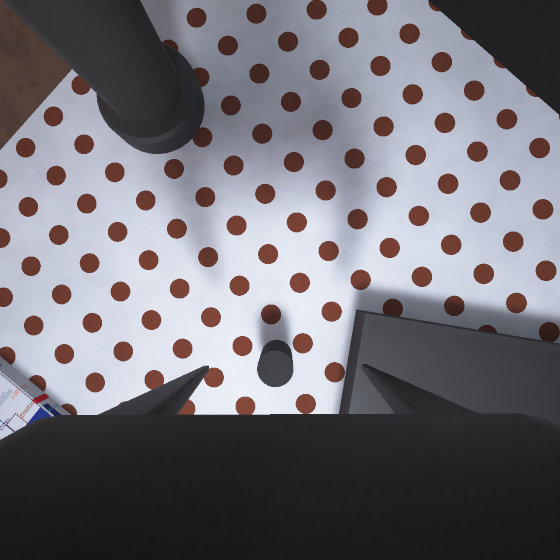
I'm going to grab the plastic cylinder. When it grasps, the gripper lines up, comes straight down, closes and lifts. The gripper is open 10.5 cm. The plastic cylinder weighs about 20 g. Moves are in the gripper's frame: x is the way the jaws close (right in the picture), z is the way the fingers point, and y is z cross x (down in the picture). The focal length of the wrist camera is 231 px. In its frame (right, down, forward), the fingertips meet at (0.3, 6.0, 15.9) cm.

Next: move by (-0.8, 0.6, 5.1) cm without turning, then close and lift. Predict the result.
It's held firmly, and lifts cleanly.

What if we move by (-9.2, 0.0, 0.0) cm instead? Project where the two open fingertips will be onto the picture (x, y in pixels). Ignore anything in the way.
(78, 368) and (228, 367)

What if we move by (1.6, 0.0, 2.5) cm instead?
(239, 355) and (371, 354)

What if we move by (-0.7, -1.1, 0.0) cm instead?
(199, 352) and (351, 351)

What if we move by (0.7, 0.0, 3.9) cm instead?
(231, 350) and (353, 349)

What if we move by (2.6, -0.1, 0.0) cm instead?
(245, 366) and (399, 365)

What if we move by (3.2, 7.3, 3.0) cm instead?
(261, 443) and (390, 442)

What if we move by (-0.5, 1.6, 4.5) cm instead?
(219, 366) and (338, 366)

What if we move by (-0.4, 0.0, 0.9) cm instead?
(207, 363) and (351, 362)
